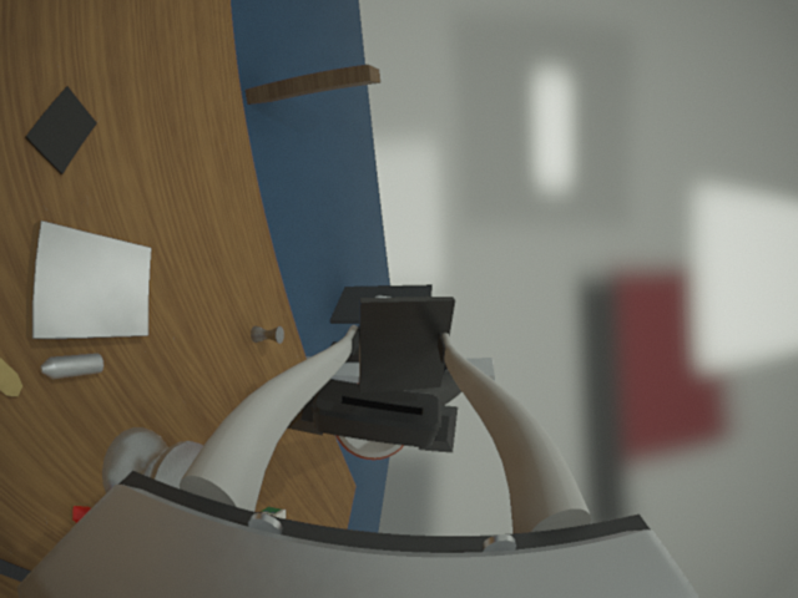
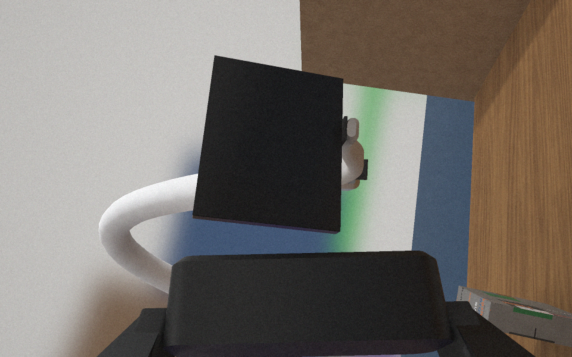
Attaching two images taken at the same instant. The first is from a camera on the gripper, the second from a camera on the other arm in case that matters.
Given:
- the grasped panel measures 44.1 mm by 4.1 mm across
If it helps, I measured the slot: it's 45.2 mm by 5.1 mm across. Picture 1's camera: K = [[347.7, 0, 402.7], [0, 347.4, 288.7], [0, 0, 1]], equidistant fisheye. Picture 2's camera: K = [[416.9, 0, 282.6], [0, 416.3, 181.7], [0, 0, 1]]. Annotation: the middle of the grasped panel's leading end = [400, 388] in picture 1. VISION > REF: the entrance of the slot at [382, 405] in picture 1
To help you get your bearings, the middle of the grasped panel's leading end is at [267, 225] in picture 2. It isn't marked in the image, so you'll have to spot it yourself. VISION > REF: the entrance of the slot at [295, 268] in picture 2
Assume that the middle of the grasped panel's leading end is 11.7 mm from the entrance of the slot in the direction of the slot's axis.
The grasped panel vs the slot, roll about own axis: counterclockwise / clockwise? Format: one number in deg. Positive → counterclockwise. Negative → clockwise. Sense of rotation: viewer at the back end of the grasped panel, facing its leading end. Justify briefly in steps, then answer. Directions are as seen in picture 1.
Across its leading end, its midline runs from [359, 390] to [439, 384]
Matched to the slot, that would run from [359, 384] to [441, 391]
So it's rolled about 13° counterclockwise
=> 13
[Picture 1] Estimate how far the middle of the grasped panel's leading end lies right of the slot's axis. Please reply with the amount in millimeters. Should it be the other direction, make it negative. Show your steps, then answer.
Leading end at [400, 388], slot at [382, 405]
Gap along the axis ≈ 11.7 mm
Pushed straight in, it lands at [397, 400]
Its miss has a component of 13.6 px right
Scale that way ≈ 1.8 px/mm
Offset = 13.6 / 1.8 = 7.6 mm
=> 7.6
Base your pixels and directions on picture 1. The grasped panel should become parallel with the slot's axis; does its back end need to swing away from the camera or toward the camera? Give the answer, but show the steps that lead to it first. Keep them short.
If it were straight, the grasped panel would be seen about 38° from end-on
It's seen about 48° from end-on
Its back end leans 48 - 38 = 10° away from the camera, so its leading end points toward the camera
=> Toward
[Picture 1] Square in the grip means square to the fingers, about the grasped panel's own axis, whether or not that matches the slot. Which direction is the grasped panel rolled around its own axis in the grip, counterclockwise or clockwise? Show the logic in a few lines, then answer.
Across its leading end, its midline runs from [359, 390] to [439, 384]
Square in the fingers, that would run from [359, 384] to [441, 391]
So it's rolled about 13° counterclockwise
=> Counterclockwise
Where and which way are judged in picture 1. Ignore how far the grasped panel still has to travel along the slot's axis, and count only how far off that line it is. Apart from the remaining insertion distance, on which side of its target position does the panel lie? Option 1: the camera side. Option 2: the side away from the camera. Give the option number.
2
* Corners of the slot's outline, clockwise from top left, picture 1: [342, 395], [422, 407], [422, 415], [340, 403]
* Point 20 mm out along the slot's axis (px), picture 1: [386, 384]
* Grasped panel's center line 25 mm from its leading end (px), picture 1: [403, 350]
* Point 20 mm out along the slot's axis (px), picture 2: [293, 207]
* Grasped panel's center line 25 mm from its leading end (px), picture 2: [273, 148]
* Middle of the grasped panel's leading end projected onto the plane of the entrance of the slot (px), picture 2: [267, 263]
